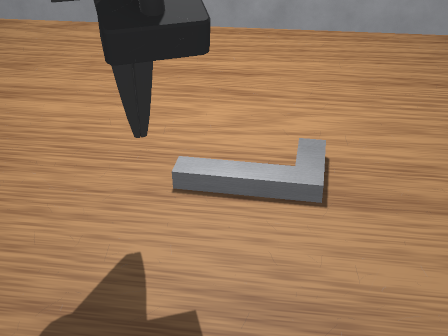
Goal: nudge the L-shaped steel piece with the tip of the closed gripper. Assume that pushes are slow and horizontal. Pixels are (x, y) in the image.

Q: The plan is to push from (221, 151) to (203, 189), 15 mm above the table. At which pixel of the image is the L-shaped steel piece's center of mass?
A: (265, 173)

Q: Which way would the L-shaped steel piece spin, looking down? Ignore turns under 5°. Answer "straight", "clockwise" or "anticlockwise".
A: anticlockwise
